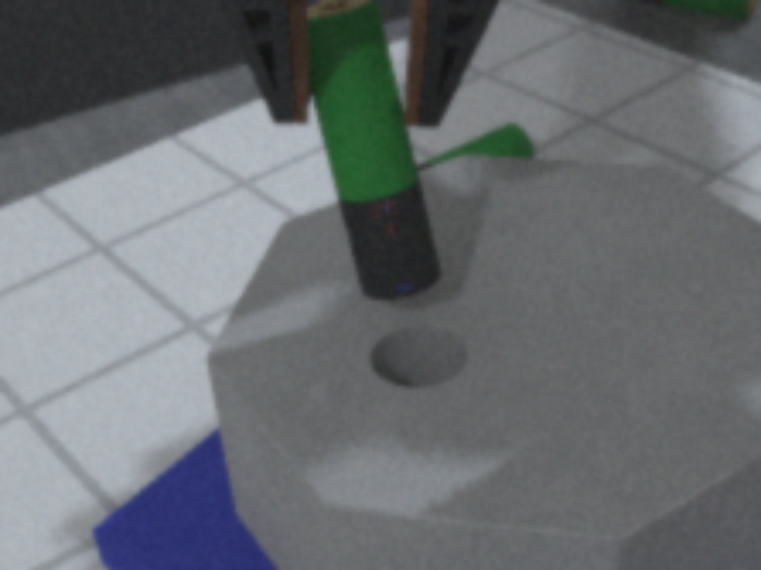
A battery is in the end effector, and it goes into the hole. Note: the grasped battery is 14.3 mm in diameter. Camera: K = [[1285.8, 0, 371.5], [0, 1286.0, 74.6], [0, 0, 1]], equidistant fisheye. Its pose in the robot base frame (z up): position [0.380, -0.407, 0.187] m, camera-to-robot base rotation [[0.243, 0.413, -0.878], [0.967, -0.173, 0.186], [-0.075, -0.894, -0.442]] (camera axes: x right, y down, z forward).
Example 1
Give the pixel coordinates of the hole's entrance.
[418, 356]
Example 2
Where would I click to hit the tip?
[401, 283]
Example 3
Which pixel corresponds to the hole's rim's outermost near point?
[421, 387]
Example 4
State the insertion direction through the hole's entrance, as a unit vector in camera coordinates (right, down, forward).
[0.08, 0.89, 0.44]
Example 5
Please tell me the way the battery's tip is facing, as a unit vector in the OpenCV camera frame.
[0.23, 0.95, 0.22]
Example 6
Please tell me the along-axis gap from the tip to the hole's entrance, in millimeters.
7.4 mm
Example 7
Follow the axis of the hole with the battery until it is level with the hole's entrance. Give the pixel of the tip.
[404, 317]
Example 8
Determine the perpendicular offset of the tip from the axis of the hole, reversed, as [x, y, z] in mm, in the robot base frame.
[11.4, -0.6, 0.0]
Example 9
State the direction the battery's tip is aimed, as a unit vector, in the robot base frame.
[0.25, 0.10, -0.96]
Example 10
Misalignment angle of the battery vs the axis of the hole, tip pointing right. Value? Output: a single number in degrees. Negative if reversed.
+9
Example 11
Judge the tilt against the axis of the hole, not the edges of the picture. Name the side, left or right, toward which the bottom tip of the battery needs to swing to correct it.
left
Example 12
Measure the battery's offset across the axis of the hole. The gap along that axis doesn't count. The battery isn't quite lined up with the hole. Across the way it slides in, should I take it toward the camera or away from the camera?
toward
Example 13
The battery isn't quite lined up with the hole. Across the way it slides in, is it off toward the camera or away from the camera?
away
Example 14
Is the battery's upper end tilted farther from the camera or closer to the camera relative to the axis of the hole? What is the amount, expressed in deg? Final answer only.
farther, 13°
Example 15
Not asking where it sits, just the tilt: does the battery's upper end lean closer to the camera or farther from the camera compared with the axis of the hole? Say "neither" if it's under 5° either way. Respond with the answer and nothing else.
farther
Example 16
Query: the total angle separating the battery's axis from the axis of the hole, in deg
16°
